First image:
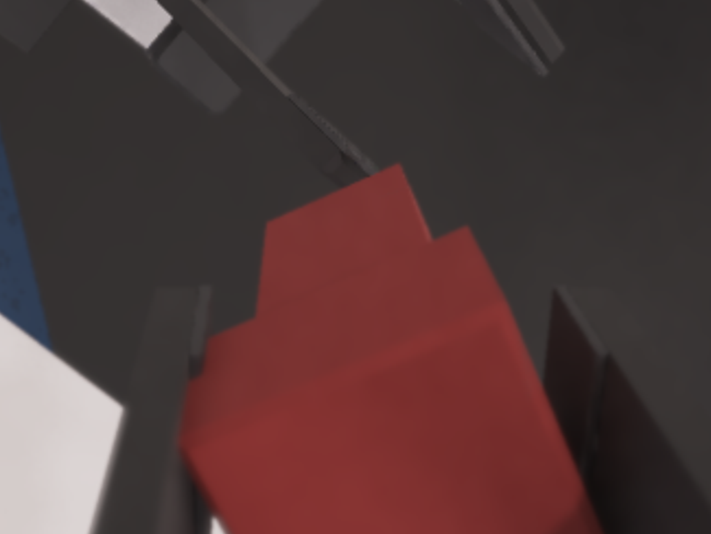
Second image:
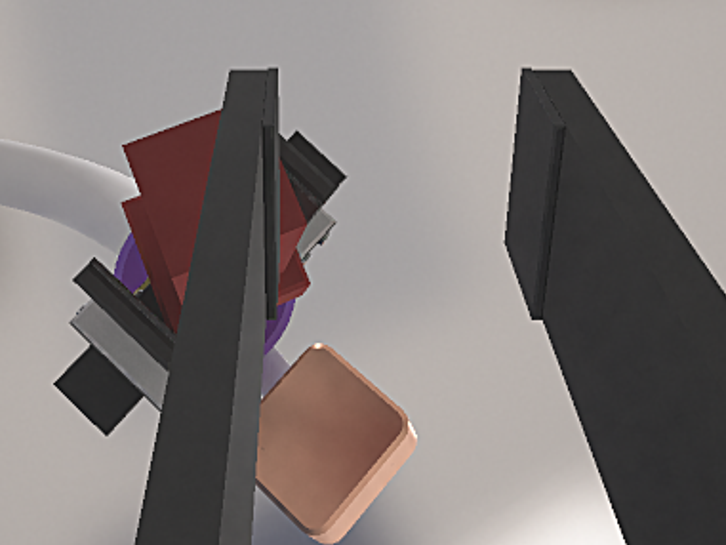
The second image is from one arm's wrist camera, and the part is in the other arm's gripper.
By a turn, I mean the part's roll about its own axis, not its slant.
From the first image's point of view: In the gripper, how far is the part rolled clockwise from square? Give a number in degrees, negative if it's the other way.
-25
